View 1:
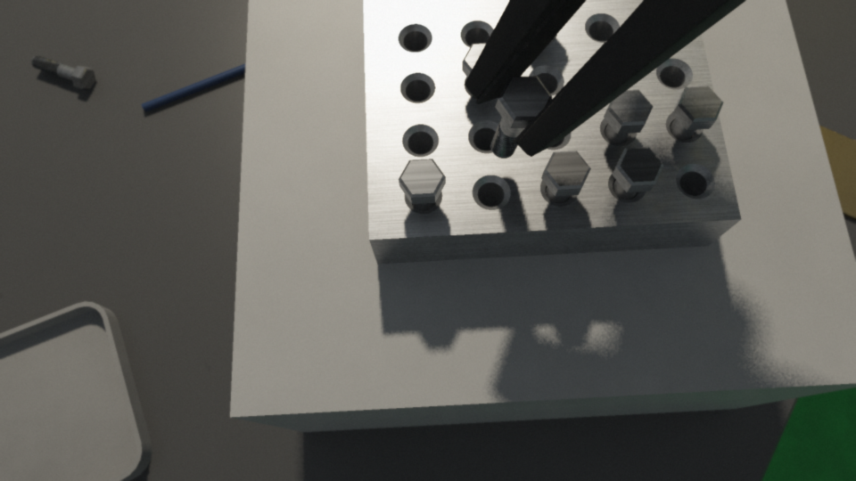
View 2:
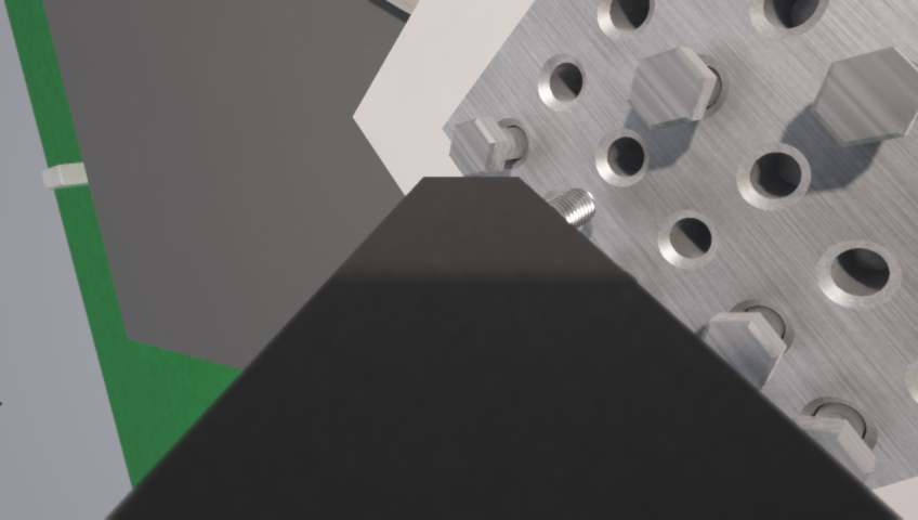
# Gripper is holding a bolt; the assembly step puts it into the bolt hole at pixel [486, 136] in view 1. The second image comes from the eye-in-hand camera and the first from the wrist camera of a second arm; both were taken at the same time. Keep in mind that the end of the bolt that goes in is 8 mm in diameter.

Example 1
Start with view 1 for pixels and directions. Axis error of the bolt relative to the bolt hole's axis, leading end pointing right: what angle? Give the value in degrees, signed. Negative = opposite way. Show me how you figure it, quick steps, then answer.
Leading end at (502, 147)
30 mm back along its center line: (521, 107)
If it were straight, that would be at (512, 97)
The difference has a component of 10.4 px right
At about 3.72 px/mm, that's 10.4 / 3.72 = 2.8 mm
Its tail end leans asin(2.8 / 30) = 5° that way, so its leading end points left
So: -5
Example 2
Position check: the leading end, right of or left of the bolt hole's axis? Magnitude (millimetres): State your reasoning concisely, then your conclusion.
Leading end at (502, 147), bolt hole at (486, 136)
Gap along the axis ≈ 9.9 mm
Pushed straight in, it lands at (500, 160)
Its miss has a component of 17.4 px right
Scale that way ≈ 3.04 px/mm
Offset = 17.4 / 3.04 = 5.7 mm
So: right, 5.7 mm
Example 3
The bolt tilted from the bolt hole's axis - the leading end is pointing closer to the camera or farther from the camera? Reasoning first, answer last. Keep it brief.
If it were straight, the bolt would be seen about 27° from end-on
It's seen about 23° from end-on
Its tail end leans 27 - 23 = 4° closer to the camera, so its leading end points farther from the camera
So: farther
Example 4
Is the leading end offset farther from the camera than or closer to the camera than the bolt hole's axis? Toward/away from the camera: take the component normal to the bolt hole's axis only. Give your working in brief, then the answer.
View 1: leading end at (502, 147), bolt hole at (486, 136)
View 2: leading end at (580, 205), bolt hole at (621, 158)
Let g be the gap along the axis, d the offset away from view 1's camera, and s the offset to the right in view 1
s ≈ 5.7 mm
In view 1 it looks -2.6 mm out along the axis: 0.47 g + 0.88 d - 0.02 s = -2.6
In view 2 it looks 9.7 mm out along the axis: 0.45 g - 0.85 d - 0.26 s = 9.7
Solving: g = 9.7 mm, d = -8.0 mm
So: closer
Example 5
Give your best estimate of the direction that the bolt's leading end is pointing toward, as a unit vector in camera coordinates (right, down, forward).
[-0.06, 0.22, 0.97]
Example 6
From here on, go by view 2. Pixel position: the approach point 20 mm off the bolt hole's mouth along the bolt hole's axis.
(572, 168)
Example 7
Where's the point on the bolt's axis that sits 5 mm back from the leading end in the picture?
(567, 211)
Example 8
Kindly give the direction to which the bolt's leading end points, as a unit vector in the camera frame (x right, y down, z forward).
[0.67, -0.34, 0.67]
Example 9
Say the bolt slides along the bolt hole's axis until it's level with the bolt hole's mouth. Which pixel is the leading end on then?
(603, 198)
